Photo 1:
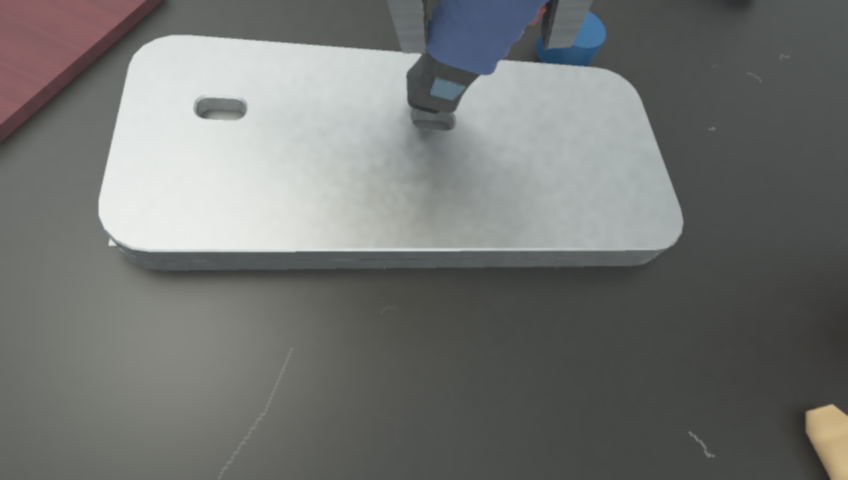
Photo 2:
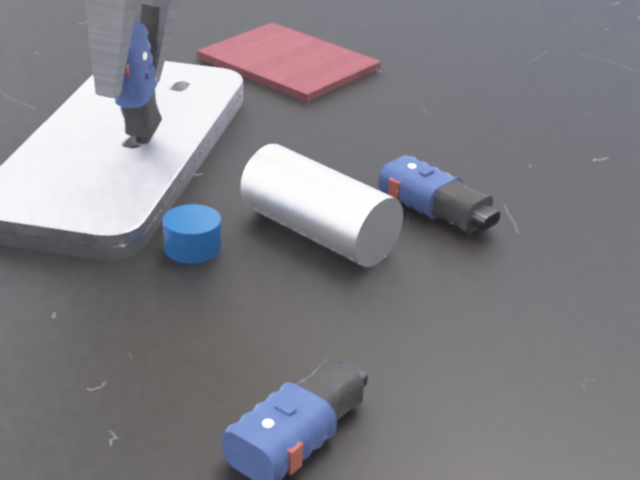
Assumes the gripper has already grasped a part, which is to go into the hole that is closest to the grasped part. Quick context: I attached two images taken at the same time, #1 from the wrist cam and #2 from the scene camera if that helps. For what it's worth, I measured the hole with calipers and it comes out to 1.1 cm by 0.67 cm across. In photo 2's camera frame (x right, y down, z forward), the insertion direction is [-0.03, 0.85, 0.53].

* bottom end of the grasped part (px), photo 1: (423, 103)
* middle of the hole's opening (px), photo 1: (433, 118)
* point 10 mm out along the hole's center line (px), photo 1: (441, 91)
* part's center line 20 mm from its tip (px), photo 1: (459, 48)
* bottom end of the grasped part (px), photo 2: (146, 136)
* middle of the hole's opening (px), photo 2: (134, 140)
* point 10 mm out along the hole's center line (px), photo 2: (132, 116)
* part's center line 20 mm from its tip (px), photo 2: (136, 92)
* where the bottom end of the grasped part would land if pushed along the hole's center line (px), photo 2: (146, 139)
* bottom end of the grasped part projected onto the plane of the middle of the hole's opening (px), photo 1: (422, 106)
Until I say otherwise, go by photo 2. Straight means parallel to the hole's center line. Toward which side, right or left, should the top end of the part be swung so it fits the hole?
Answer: right
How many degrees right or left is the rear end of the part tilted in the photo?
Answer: 7° left.
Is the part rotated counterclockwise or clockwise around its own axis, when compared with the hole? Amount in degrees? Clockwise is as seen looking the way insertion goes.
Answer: 2° clockwise
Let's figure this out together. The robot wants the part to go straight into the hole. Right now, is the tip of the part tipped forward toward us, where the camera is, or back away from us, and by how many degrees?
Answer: Back away from us, 12 degrees.
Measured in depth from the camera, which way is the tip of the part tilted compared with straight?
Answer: Away from the camera
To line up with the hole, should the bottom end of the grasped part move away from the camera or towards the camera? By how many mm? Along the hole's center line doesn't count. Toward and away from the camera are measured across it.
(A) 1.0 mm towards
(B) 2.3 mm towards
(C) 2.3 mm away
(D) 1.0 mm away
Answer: A
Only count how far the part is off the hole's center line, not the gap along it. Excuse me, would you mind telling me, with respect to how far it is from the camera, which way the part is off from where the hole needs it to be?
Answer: Too far from the camera
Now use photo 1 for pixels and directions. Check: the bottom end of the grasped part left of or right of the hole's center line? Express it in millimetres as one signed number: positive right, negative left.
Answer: -3.5
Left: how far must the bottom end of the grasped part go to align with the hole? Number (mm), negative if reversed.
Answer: -3.5
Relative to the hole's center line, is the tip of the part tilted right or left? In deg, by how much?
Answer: 14° left
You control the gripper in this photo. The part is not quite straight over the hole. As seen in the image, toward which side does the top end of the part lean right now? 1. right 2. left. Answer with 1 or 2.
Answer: 1
